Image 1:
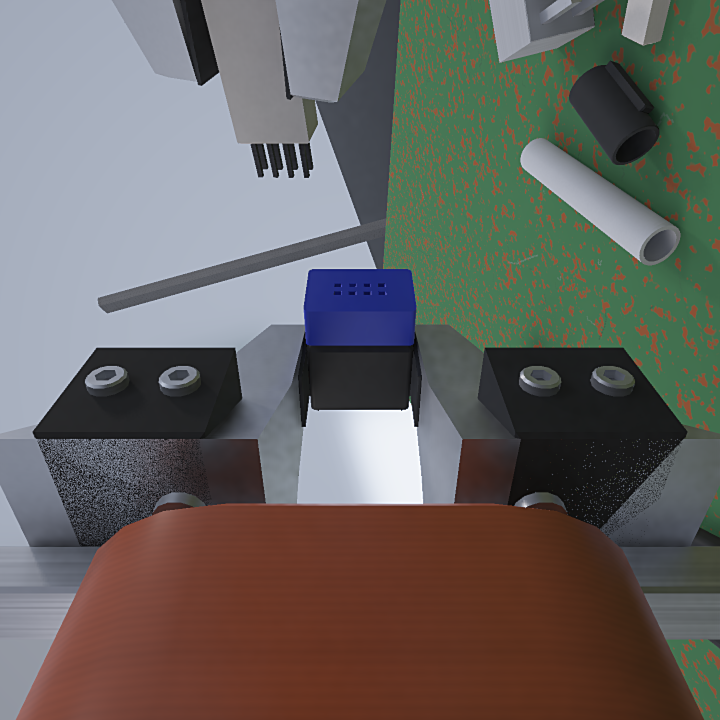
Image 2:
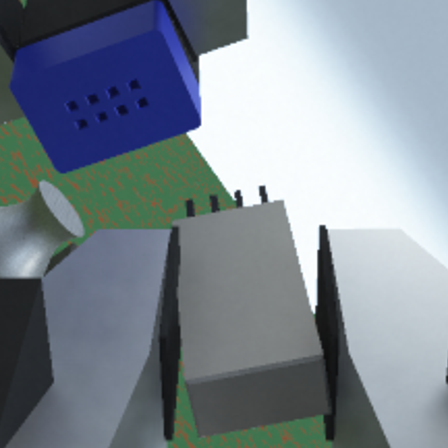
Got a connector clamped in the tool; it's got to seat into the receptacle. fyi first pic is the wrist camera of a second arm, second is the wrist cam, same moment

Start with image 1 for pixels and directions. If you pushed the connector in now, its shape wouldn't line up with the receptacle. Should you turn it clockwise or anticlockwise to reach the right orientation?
Turn it anticlockwise.

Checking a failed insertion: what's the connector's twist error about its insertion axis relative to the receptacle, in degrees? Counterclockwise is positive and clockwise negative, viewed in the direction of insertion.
-10°

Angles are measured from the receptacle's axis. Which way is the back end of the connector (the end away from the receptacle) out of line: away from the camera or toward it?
Toward it

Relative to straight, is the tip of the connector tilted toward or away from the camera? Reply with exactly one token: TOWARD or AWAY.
AWAY
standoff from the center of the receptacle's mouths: 18.1 mm
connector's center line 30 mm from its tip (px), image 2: (255, 374)
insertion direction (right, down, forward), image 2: [-0.03, -0.67, 0.74]
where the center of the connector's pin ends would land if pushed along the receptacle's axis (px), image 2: (222, 114)
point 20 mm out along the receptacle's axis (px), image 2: (99, 207)
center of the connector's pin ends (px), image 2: (228, 206)
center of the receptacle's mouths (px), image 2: (107, 105)
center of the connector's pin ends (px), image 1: (286, 172)
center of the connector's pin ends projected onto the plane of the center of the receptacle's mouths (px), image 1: (294, 271)
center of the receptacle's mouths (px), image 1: (359, 288)
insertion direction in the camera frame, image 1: [0.00, 0.77, 0.64]

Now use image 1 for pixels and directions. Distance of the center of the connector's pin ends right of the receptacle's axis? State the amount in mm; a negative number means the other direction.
-11.4

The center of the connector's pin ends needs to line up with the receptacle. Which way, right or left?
right
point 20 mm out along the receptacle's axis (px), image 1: (359, 175)

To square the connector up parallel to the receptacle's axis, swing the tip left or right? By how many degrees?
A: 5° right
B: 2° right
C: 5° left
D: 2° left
C

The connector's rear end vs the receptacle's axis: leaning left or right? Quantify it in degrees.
left, 5°

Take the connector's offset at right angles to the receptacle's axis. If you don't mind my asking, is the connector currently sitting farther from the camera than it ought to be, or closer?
farther

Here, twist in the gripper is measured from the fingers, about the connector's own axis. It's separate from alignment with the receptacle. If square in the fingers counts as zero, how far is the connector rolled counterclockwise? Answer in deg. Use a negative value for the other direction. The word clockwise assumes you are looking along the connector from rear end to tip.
10
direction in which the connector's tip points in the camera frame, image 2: [-0.07, -0.56, 0.83]
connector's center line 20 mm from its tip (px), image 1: (258, 34)
